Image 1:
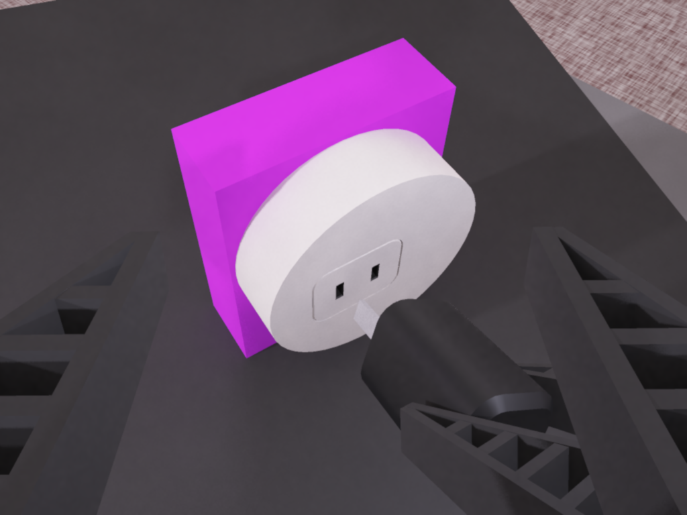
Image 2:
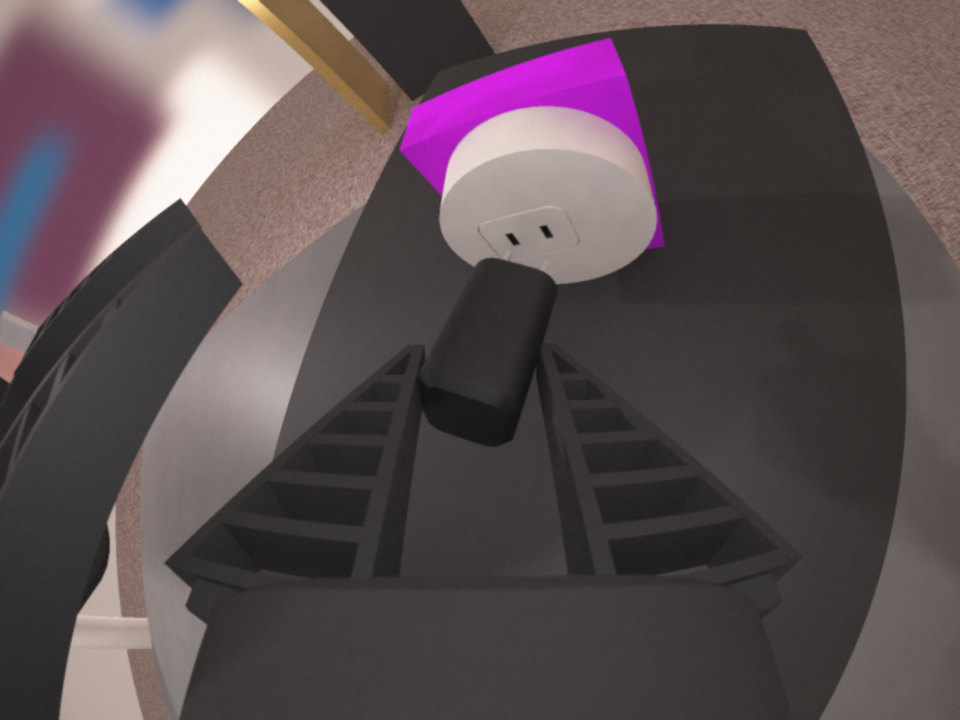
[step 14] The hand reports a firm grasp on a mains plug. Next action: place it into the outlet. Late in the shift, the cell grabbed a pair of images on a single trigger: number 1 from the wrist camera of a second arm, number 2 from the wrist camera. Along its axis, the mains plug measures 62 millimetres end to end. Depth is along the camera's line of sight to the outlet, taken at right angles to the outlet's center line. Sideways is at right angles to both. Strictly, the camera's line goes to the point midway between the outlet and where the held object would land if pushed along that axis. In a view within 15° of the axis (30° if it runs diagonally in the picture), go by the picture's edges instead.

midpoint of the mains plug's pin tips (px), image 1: (376, 308)
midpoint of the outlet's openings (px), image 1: (357, 281)
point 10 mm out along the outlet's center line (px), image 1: (376, 305)
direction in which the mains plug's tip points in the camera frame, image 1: [-0.43, -0.46, 0.78]
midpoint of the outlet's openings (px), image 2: (529, 235)
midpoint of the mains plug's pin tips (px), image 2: (526, 261)
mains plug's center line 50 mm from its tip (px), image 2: (479, 381)
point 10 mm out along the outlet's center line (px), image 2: (529, 259)
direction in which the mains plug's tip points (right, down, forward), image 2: [0.32, -0.77, 0.56]
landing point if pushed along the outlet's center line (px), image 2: (527, 235)
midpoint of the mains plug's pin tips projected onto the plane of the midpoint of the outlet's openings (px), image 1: (355, 281)

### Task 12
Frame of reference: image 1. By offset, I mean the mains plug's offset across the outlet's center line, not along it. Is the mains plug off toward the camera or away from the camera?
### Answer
toward the camera

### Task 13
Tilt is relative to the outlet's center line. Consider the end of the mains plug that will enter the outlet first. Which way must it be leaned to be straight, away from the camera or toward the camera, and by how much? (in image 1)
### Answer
Toward the camera, 22°

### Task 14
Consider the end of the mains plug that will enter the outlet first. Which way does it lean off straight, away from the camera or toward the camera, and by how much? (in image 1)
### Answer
Away from the camera, 22°

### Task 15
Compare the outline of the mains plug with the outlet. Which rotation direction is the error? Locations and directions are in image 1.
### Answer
Clockwise

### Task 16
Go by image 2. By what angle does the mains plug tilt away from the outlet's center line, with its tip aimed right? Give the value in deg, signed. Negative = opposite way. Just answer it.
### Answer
13
